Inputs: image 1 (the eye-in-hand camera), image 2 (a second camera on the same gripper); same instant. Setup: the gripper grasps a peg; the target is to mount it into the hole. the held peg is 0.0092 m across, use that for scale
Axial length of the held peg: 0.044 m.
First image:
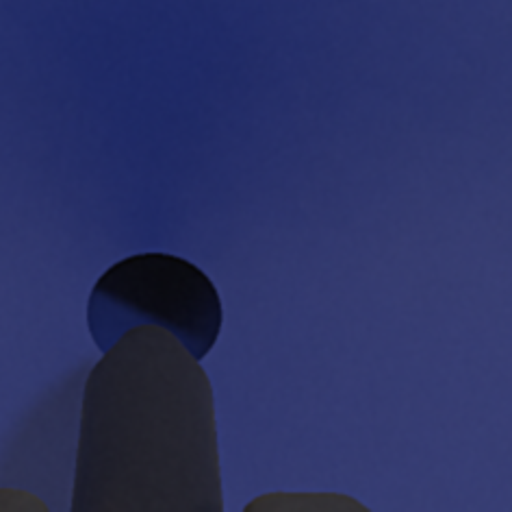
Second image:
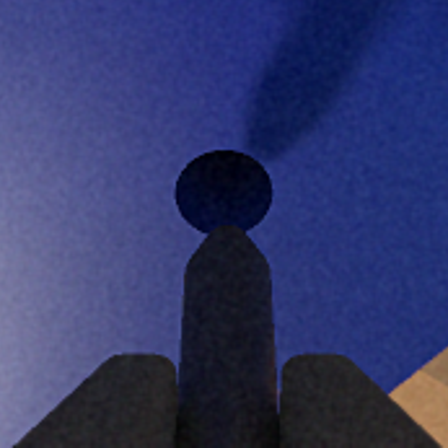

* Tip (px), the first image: (148,354)
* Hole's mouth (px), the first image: (154,315)
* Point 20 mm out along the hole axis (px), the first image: (154,479)
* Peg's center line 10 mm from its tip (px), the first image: (147,441)
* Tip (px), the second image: (227,245)
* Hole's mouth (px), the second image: (223,193)
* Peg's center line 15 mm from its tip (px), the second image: (227,337)
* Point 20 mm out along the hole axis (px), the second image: (223,304)
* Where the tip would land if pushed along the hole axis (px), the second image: (227,204)
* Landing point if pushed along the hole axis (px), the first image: (149,299)
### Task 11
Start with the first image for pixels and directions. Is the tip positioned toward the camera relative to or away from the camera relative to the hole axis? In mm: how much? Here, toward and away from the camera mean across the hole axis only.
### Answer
Toward, 1 mm
